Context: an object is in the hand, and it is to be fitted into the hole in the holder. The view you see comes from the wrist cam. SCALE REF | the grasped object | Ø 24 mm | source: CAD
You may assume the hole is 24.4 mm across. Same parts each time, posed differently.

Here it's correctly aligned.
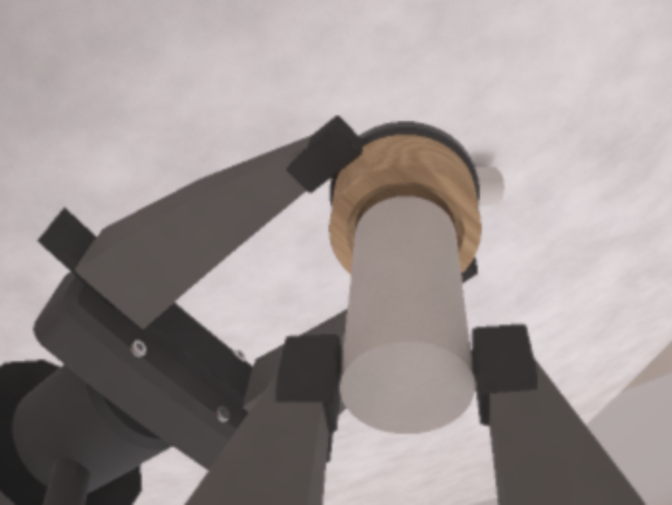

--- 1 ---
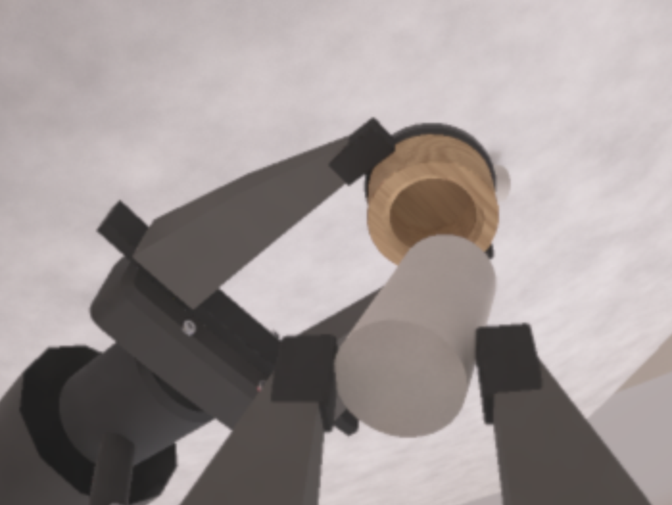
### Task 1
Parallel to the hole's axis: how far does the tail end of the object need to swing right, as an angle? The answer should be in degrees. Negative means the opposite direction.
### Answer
11.8
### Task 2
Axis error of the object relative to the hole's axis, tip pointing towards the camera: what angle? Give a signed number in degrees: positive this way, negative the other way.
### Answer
-16.6
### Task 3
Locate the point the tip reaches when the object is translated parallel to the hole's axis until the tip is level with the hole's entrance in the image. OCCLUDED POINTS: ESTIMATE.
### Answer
(440, 220)

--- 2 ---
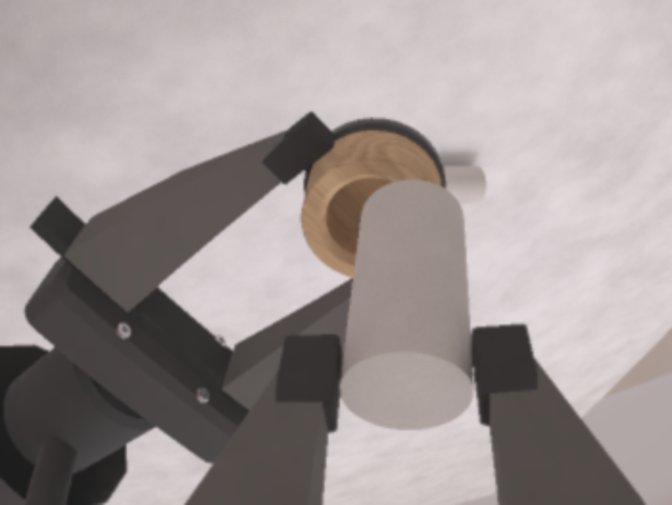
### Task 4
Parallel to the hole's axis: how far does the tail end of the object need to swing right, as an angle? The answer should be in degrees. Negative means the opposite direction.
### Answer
2.1
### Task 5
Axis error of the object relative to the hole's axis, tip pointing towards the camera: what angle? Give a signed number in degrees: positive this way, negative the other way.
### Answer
7.7
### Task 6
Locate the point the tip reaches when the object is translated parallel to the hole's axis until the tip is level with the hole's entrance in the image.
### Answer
(411, 194)

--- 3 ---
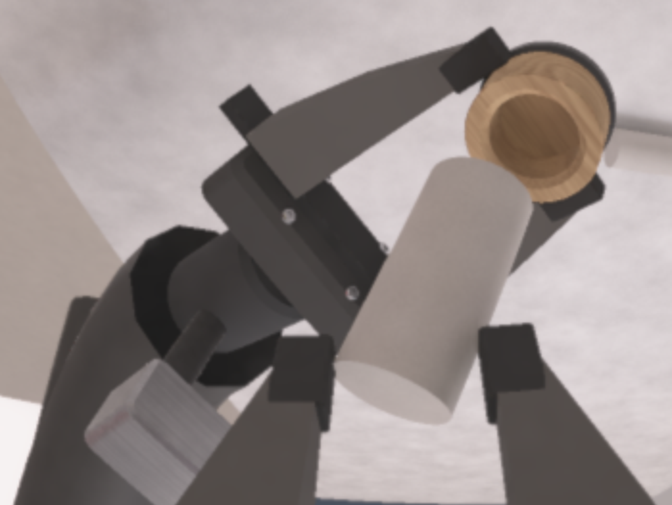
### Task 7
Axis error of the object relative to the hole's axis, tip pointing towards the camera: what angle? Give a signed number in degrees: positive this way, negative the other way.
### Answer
19.7
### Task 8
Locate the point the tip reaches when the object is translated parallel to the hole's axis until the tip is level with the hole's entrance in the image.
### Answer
(513, 133)

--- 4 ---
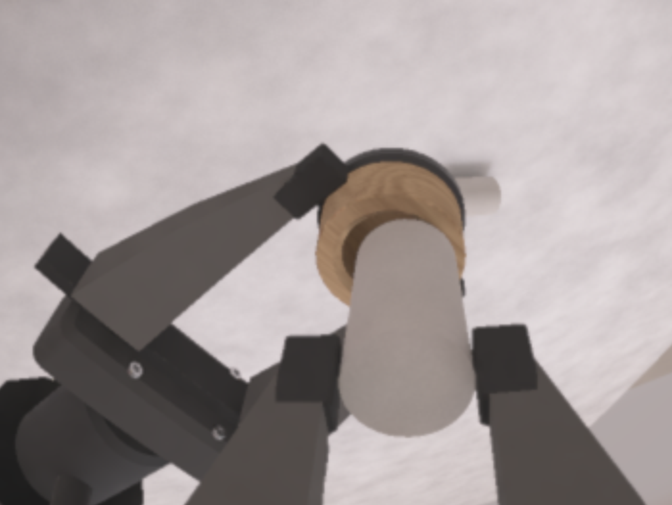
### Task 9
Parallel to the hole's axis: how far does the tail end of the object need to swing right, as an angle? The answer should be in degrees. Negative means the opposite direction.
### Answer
0.4
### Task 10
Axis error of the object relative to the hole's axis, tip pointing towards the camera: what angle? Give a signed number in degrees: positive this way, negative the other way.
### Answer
-9.5
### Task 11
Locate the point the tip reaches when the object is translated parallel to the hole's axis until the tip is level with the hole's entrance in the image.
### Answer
(406, 258)

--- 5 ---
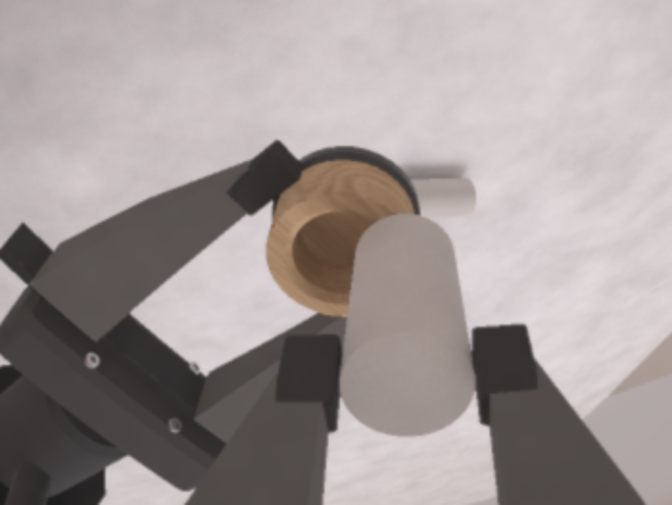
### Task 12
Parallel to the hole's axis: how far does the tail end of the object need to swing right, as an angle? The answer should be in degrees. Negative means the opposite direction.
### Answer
0.5
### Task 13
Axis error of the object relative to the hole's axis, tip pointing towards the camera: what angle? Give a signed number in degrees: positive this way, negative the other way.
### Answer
-7.3
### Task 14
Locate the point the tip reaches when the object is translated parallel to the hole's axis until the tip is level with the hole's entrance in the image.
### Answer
(405, 255)

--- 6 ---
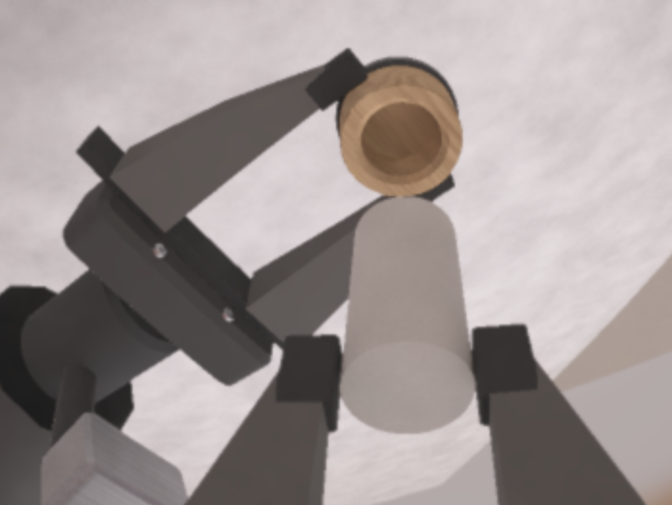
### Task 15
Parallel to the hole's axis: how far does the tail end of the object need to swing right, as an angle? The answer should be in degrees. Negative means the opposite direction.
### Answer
4.2
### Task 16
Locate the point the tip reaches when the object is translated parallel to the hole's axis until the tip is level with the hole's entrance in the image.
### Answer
(391, 152)

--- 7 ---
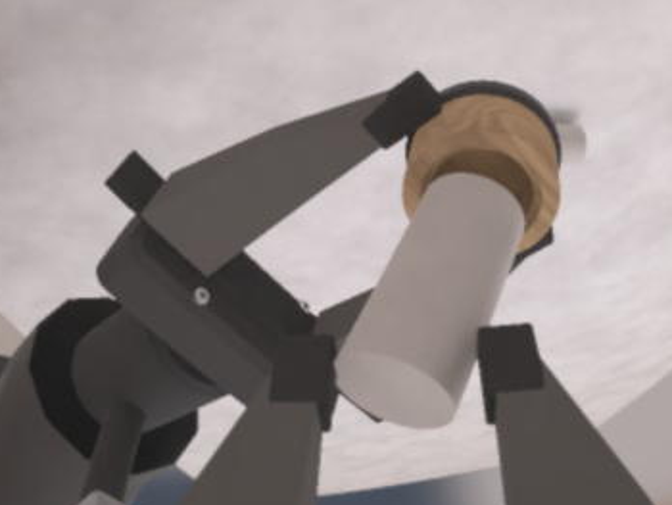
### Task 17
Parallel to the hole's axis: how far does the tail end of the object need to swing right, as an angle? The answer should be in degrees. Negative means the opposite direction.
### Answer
13.8
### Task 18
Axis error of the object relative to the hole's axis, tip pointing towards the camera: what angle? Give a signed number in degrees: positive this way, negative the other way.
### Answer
8.6
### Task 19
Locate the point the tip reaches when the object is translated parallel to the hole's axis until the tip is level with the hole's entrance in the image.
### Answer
(474, 203)
